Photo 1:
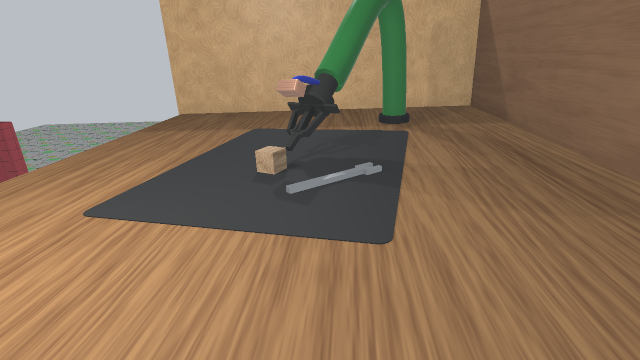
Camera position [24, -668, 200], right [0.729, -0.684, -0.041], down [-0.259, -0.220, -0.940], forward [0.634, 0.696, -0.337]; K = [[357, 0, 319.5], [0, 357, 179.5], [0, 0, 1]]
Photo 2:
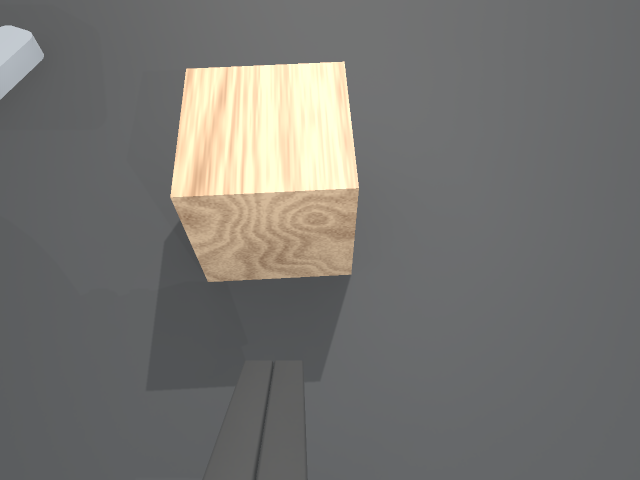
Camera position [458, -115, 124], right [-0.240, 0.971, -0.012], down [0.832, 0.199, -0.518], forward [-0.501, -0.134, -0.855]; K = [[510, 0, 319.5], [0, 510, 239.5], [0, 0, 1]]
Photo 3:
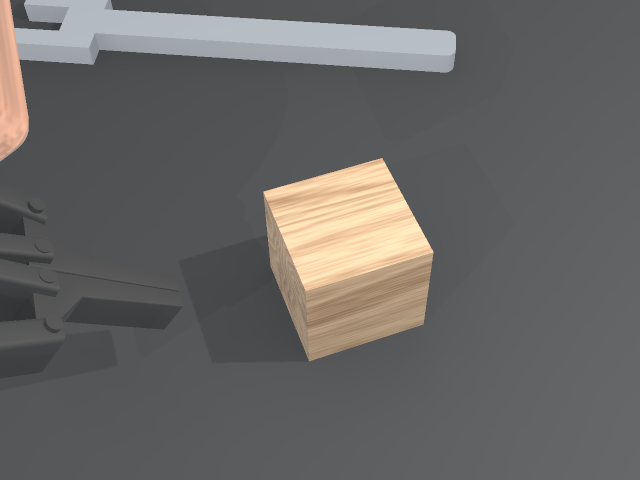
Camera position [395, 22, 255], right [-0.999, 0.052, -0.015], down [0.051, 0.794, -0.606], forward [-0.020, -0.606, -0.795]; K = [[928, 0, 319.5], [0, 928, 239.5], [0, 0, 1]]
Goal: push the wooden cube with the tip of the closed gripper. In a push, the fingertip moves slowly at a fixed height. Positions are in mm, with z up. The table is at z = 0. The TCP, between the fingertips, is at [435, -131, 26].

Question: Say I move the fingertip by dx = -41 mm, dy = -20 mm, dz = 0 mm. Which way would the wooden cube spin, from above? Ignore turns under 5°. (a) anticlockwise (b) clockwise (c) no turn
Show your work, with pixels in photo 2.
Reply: The push goes from [274, 386] to [243, 200].
In photo 2, it goes mostly up.
The center of mass is at [273, 177]. Projected to the push's height, it's at [270, 161].
The push's line passes left of the center of mass.
Pushing up, left of the center of mass, turns it clockwise.
Answer: b

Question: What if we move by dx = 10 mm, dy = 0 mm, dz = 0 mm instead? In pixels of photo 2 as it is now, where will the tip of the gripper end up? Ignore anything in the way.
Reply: [259, 438]
